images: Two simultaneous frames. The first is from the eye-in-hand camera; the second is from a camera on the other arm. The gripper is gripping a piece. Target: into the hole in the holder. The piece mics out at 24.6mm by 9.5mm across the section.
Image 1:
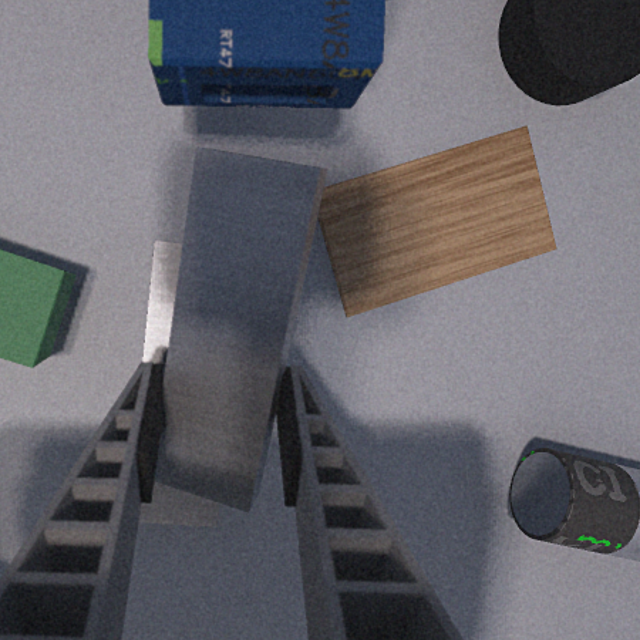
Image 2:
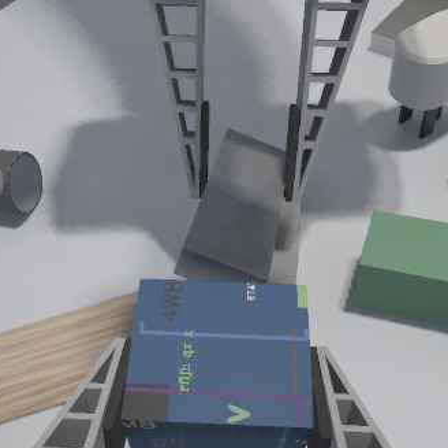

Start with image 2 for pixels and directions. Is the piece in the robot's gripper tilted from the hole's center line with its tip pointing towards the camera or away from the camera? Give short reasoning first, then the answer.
Tip at [220, 276]
50 mm back along its center line: [245, 185]
If it were straight, that would be at [225, 150]
The difference has a component of 30.1 px away from the camera
At about 2.33 px/mm, that's 30.1 / 2.33 = 12.9 mm
Its back end leans asin(12.9 / 50) = 15° that way, so its tip points towards the camera
Answer: towards
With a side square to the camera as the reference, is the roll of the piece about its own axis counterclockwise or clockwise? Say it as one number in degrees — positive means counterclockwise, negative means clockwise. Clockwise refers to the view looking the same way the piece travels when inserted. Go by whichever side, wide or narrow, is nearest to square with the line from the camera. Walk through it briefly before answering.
Across its tip, its midline runs from [177, 260] to [261, 292]
Square to the camera, that would run from [176, 264] to [263, 288]
So it's rolled about 7° counterclockwise
Answer: 7
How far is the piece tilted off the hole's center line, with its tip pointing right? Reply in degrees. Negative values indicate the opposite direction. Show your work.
Tip at [220, 276]
50 mm back along its center line: [245, 185]
If it were straight, that would be at [225, 150]
The difference has a component of 21.5 px right
At about 3.06 px/mm, that's 21.5 / 3.06 = 7.0 mm
Its back end leans asin(7.0 / 50) = 8° that way, so its tip points left
Answer: -8
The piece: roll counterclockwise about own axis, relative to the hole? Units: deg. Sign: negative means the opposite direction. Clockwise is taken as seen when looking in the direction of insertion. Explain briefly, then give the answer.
Across its tip, its midline runs from [177, 260] to [261, 292]
Matched to the hole, that would run from [176, 270] to [264, 283]
So it's rolled about 17° counterclockwise
Answer: 17
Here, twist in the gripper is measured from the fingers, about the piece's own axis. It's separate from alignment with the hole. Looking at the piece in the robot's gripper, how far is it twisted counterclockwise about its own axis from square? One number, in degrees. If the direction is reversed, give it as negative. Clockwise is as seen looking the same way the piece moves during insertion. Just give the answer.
18
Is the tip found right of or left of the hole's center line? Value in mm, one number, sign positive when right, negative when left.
0.2
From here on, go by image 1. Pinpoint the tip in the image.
[262, 158]
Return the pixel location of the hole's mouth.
[265, 94]
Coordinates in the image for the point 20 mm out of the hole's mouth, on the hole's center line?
[262, 199]
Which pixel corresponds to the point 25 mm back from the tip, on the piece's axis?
[240, 281]
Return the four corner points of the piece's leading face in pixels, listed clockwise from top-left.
[196, 147], [211, 148], [327, 168], [320, 168]
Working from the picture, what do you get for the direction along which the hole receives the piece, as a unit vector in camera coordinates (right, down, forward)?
[0.02, -1.00, -0.06]
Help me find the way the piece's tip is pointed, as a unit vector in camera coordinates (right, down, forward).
[0.15, -0.93, -0.32]
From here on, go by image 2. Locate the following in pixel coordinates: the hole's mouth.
[217, 311]
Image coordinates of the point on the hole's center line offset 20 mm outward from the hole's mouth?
[220, 251]
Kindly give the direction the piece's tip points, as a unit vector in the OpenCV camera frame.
[-0.18, 0.67, -0.72]
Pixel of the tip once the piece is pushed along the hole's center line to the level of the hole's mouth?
[218, 313]
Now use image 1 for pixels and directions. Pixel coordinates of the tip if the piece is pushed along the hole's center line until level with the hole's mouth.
[264, 96]
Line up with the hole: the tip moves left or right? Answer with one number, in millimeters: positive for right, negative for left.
0.3
